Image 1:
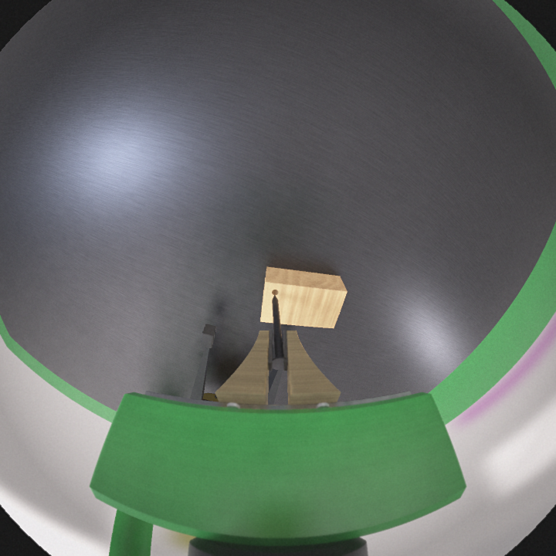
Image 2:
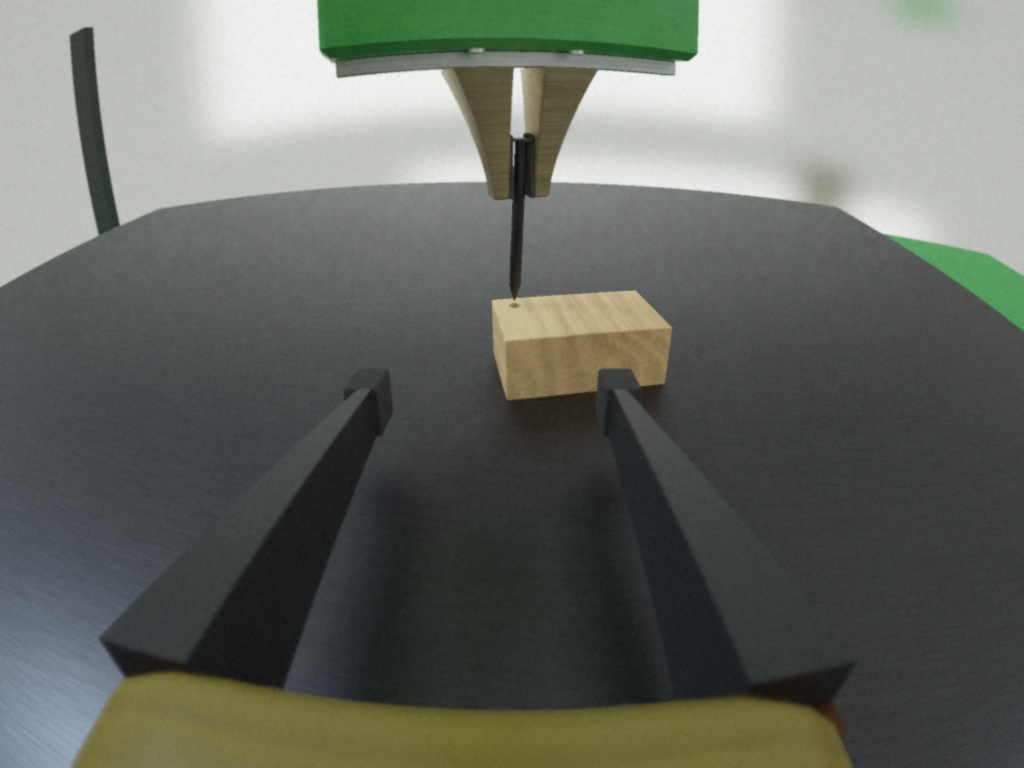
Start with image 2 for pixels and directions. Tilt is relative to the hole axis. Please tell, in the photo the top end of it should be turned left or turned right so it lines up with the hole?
left

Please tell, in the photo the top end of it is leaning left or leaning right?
right

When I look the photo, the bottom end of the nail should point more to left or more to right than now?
right
